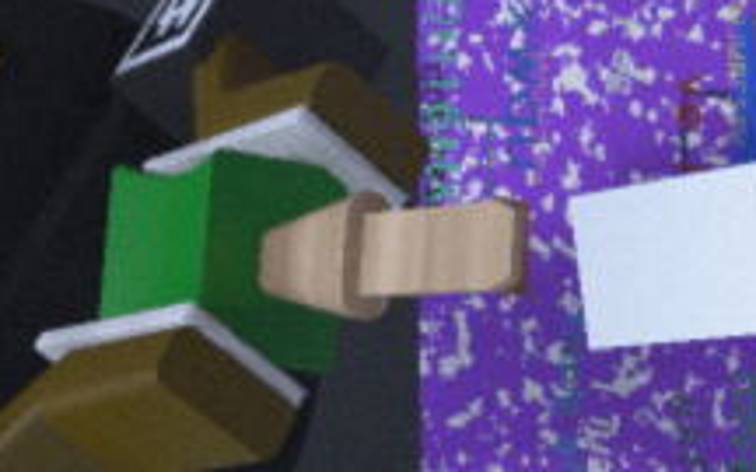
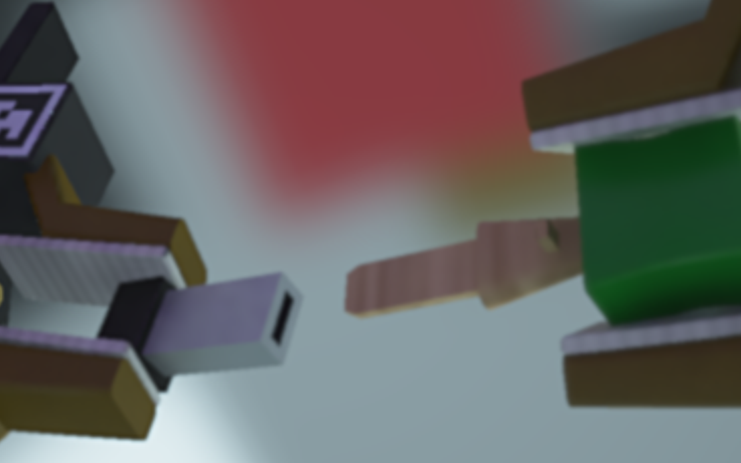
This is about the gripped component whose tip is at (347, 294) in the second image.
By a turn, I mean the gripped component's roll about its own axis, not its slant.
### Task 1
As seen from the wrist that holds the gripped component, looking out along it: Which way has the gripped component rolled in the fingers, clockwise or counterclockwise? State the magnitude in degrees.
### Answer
Clockwise, 29 degrees
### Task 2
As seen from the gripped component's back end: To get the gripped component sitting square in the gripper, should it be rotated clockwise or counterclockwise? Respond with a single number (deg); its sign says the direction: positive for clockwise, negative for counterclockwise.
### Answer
-29
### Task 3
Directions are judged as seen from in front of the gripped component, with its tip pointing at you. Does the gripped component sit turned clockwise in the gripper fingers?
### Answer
No
